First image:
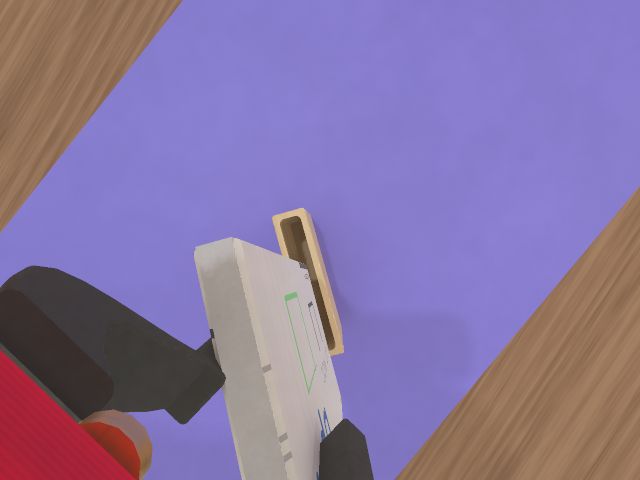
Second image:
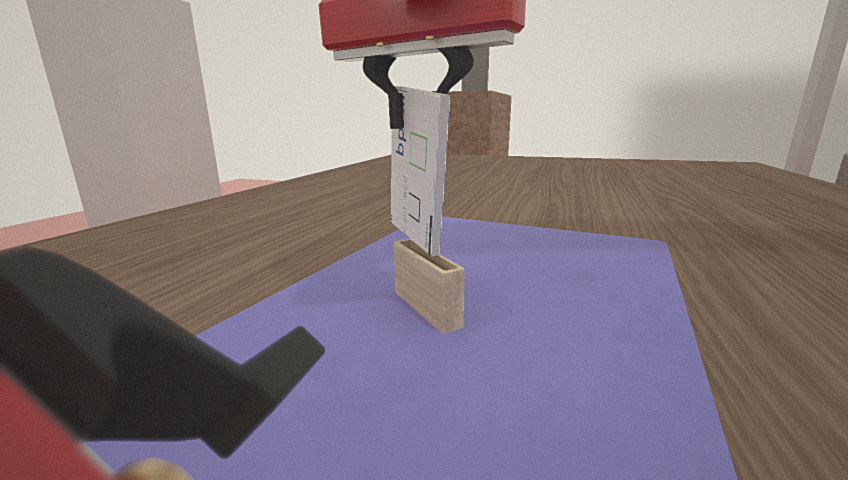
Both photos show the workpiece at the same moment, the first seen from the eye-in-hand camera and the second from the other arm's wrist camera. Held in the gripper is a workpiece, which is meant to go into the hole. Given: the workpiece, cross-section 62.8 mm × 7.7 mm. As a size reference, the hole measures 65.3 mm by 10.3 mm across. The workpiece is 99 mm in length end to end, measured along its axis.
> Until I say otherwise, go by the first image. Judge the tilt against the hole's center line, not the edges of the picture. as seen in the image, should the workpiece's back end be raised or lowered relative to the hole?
it should be lowered.
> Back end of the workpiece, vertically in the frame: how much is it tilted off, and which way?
7.6°, up
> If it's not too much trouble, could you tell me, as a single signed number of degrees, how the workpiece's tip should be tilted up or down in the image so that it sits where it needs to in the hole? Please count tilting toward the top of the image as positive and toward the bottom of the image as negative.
+7.6°
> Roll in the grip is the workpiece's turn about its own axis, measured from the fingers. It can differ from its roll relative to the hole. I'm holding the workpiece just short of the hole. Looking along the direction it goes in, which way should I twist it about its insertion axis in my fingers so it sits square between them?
Counterclockwise
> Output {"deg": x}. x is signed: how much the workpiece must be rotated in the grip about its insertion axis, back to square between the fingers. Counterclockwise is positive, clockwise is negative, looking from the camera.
{"deg": 31.1}
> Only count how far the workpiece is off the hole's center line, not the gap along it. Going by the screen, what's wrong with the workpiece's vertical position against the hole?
It's low
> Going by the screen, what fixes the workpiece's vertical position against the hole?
Bring it higher
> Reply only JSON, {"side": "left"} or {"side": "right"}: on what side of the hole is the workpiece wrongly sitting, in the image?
{"side": "right"}
